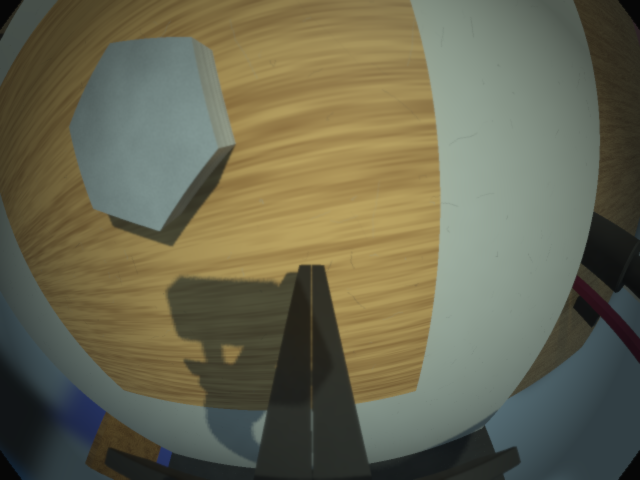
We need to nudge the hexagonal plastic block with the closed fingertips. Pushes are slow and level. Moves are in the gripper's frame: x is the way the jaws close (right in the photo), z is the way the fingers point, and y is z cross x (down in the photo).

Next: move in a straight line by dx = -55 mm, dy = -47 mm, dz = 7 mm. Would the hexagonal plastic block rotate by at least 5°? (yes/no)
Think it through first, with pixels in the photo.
The push goes from (311, 270) to (174, 164).
In the photo, it goes mostly left.
The center of mass is at (139, 130). Projected to the push's height, it's at (132, 131).
The push's line passes through the center of mass.
Pushing left, through the center of mass, slides it with almost no turn.
Answer: no
